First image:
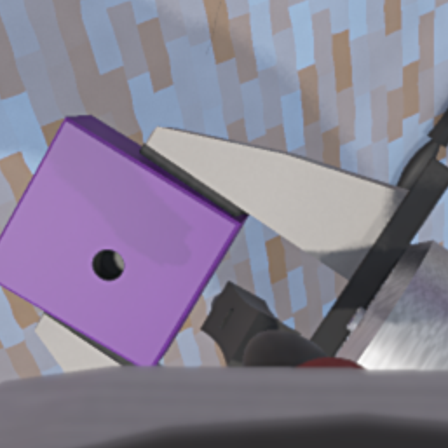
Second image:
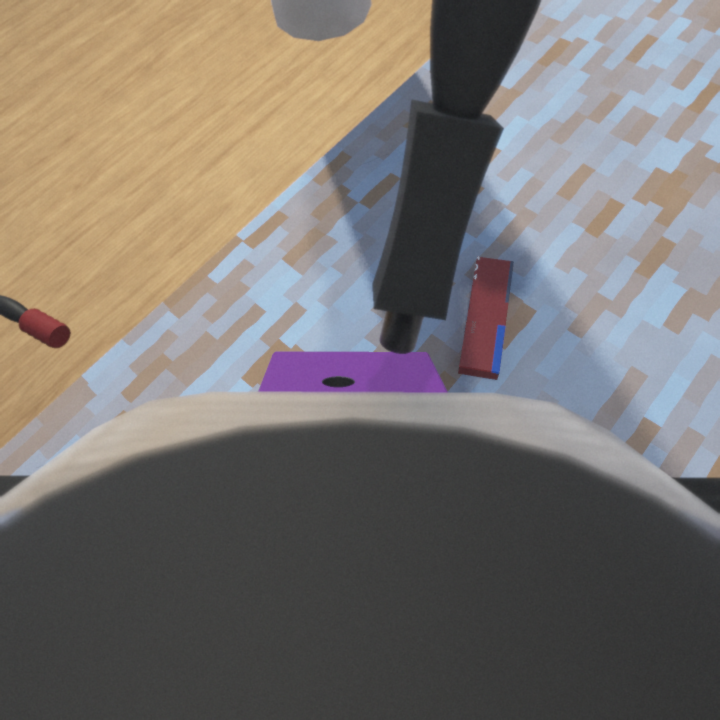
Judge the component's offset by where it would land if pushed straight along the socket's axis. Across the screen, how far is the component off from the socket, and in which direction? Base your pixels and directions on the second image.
10 mm to the right
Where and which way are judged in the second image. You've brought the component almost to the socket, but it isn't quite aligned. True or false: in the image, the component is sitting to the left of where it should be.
False
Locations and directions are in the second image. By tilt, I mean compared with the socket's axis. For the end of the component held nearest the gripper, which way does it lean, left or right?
right
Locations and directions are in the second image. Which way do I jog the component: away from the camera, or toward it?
away
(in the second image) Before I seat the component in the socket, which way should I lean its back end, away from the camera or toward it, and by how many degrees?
Away from the camera, by 15.8 degrees.
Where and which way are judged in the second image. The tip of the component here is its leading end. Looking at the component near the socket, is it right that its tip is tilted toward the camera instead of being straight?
No
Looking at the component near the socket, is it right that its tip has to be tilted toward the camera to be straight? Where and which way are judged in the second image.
Yes
